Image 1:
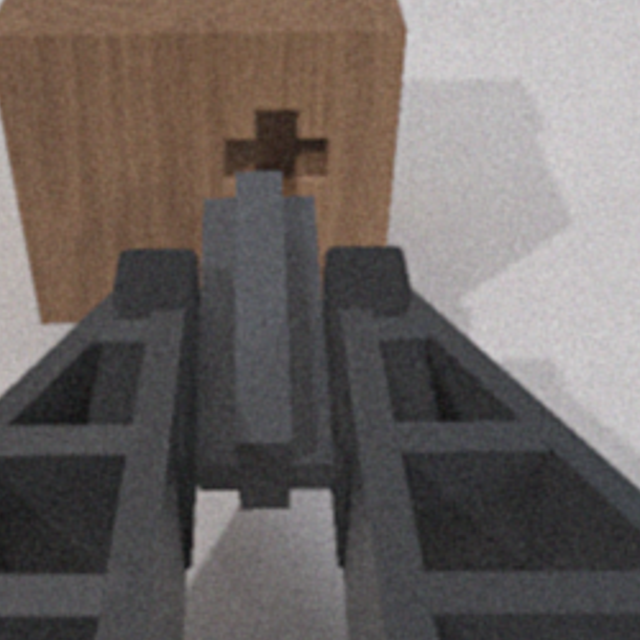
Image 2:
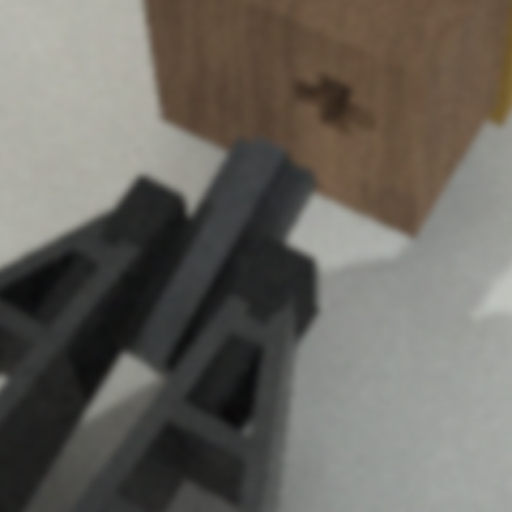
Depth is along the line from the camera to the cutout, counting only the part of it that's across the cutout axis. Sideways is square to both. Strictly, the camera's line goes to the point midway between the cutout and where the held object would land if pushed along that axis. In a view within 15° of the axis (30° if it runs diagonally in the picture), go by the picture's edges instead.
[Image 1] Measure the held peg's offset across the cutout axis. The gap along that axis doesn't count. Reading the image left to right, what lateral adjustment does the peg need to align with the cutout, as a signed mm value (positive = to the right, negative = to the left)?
+2.5 mm
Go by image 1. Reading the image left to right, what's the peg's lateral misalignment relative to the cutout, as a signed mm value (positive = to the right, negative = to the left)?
-2.5 mm
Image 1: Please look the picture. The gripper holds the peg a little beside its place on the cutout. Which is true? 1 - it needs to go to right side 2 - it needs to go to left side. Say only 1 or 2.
1
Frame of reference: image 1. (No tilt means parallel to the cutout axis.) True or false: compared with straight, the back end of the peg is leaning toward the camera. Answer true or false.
false
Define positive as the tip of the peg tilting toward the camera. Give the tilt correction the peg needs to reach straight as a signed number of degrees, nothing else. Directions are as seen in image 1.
-12
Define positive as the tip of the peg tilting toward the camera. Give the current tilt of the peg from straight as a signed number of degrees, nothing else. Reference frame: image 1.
12
